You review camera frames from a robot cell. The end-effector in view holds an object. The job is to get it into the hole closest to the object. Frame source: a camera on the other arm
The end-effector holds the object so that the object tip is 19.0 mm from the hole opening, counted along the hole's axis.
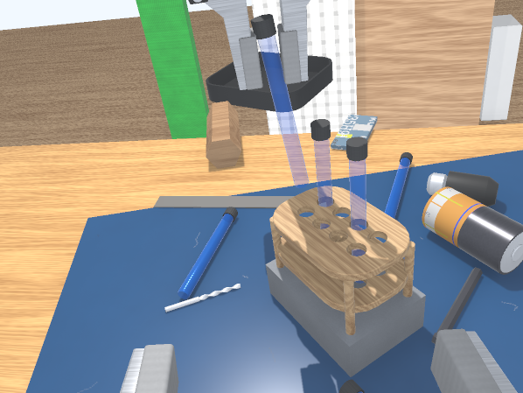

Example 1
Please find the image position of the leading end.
(302, 184)
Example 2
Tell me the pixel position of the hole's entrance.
(306, 211)
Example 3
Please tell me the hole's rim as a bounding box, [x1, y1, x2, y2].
[297, 206, 315, 217]
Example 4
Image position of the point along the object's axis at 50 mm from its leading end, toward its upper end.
(282, 102)
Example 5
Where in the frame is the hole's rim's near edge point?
(306, 217)
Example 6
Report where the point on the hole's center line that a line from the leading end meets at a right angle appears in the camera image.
(303, 184)
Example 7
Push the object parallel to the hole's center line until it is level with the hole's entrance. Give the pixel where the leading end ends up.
(304, 211)
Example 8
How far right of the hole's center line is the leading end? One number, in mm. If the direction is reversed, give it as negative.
-0.7
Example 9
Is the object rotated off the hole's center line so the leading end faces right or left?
right
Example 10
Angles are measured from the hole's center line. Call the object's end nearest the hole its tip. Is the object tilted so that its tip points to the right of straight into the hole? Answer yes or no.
yes
